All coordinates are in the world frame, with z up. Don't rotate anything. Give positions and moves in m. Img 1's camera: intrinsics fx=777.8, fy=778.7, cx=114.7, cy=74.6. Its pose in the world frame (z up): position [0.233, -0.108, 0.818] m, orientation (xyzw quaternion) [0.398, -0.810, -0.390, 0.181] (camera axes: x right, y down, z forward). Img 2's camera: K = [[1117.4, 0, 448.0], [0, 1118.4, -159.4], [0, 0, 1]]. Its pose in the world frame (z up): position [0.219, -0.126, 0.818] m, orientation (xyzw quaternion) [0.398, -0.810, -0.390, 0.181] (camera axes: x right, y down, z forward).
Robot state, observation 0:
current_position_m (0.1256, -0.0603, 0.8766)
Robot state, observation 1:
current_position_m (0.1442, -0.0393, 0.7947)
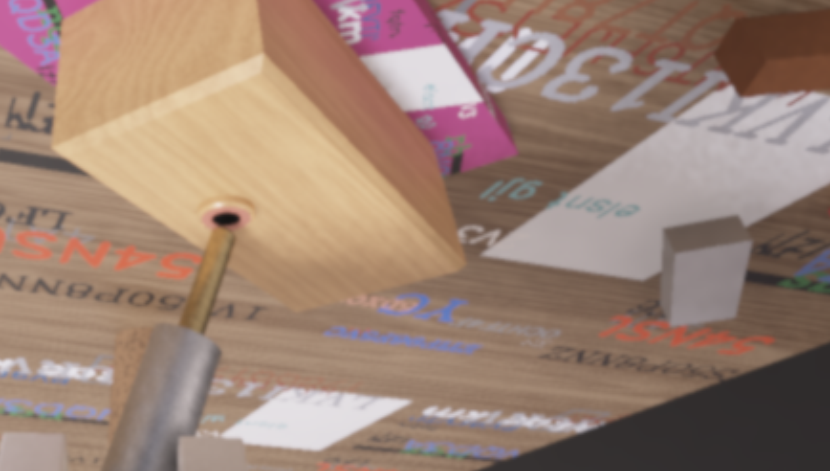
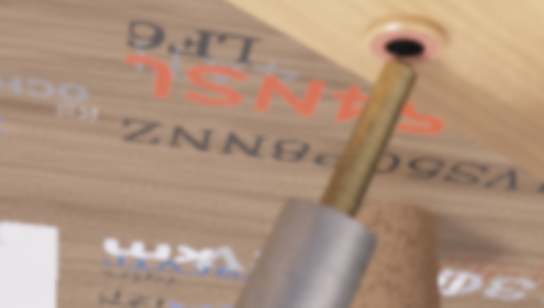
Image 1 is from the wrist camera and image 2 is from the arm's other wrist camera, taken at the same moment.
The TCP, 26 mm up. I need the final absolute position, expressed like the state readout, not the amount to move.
(0.1442, -0.0393, 0.8207)
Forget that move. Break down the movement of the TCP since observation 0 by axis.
(0.0186, 0.0210, -0.0819)
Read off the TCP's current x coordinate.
0.1442
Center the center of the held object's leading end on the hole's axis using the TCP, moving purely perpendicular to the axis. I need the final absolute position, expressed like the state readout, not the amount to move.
(0.1450, -0.0401, 0.7947)
